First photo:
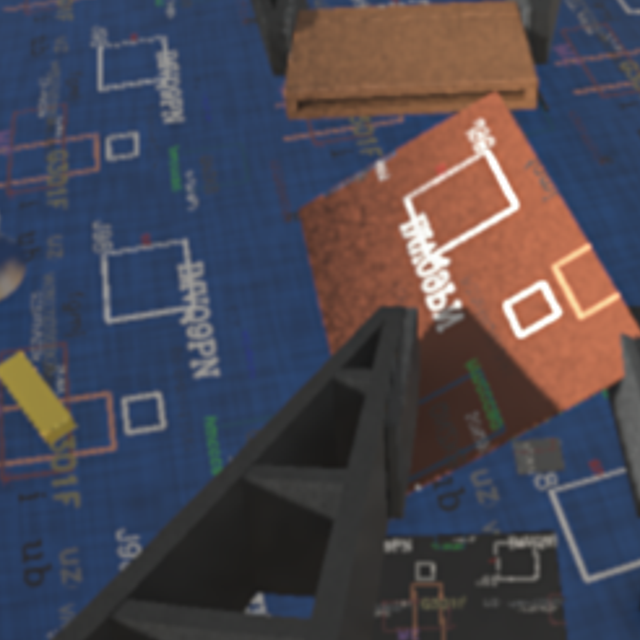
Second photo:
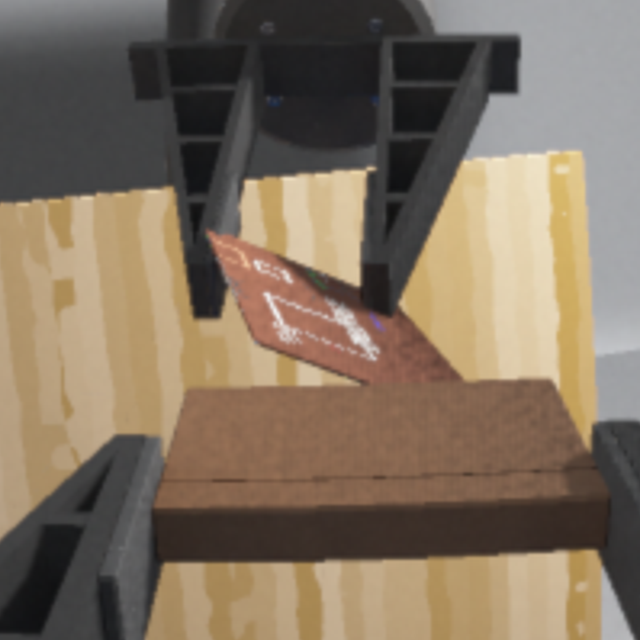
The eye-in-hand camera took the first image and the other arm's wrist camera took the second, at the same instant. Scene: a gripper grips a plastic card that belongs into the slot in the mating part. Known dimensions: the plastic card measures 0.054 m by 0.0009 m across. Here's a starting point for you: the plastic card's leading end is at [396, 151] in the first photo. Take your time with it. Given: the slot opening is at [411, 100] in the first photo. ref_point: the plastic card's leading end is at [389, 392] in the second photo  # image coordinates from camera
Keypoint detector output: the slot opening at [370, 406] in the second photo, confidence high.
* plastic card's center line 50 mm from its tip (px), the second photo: [331, 309]
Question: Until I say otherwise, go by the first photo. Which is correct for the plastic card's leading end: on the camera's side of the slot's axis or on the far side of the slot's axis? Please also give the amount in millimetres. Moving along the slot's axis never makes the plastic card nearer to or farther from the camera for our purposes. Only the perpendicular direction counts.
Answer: far side, 4.0 mm
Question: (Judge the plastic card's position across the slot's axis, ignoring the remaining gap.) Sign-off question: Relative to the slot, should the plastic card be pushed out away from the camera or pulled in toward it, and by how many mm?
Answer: In toward the camera, 4.0 mm
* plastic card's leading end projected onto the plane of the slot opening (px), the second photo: [394, 427]
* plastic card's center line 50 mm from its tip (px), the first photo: [453, 295]
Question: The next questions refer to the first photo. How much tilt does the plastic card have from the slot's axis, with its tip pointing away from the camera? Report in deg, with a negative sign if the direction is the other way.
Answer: 1
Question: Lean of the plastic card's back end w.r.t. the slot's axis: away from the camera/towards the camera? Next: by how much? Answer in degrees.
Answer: towards, 1°
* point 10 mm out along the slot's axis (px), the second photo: [368, 385]
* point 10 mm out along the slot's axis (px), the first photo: [412, 122]
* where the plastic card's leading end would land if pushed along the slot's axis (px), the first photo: [395, 114]
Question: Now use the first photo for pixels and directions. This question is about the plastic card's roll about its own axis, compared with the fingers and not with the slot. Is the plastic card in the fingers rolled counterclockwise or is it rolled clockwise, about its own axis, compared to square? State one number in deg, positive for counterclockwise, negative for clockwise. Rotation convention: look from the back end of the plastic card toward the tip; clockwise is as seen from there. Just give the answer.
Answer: 27
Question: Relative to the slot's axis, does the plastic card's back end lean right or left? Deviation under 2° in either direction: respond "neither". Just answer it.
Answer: right
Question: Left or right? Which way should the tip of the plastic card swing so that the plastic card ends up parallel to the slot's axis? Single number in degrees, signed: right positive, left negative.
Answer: 12
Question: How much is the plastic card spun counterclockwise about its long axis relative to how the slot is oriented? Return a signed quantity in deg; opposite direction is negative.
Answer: 27
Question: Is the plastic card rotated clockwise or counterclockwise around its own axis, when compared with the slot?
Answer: counterclockwise
